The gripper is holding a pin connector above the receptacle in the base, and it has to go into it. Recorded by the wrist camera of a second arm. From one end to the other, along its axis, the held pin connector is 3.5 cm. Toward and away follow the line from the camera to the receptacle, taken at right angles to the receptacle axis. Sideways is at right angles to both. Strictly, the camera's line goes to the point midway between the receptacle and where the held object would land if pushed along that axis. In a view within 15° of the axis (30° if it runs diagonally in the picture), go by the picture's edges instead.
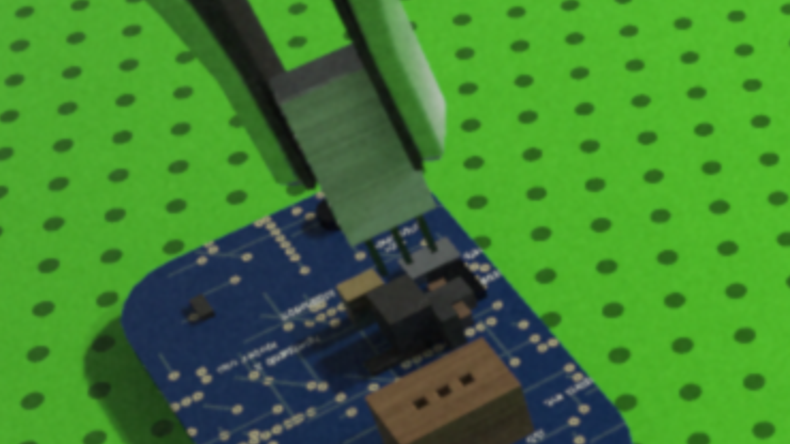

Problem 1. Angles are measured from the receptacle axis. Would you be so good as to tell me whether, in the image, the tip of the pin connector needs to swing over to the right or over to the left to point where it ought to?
It needs to swing 3.9° over to the left.
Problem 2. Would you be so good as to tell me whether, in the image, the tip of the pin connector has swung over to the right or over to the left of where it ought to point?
It has swung 3.9° over to the right.
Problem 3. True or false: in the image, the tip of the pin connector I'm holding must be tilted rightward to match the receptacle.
False
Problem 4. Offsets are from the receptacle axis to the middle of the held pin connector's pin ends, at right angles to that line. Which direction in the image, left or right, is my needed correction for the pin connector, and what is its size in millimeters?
Left, 1.4 mm
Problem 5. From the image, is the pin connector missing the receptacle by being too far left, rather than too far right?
No
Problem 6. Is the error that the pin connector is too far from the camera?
Yes
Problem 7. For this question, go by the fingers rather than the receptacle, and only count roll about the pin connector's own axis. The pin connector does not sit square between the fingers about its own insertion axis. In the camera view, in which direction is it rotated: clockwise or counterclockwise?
Counterclockwise
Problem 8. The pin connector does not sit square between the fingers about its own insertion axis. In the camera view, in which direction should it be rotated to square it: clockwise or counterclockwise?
Clockwise
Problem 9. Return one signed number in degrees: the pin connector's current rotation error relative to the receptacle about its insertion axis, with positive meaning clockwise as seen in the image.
5.4
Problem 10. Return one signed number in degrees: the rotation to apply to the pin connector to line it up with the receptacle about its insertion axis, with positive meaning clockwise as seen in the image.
-5.4
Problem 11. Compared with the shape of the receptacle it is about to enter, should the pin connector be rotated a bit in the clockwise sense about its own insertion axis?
No
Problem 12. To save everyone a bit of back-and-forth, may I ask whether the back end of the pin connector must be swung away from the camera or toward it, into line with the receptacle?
Away
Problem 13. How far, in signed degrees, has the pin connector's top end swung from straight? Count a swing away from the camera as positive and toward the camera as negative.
-5.8°
